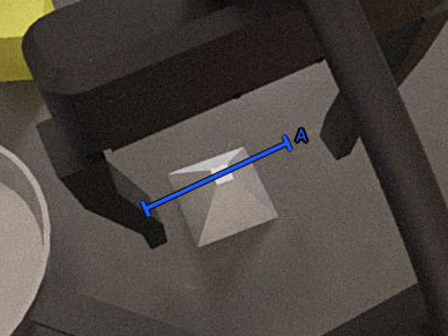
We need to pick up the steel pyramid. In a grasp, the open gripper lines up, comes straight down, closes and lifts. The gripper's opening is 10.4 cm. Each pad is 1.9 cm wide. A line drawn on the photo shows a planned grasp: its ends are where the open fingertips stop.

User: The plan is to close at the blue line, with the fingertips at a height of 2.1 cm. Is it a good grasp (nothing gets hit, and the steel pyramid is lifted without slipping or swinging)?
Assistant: No
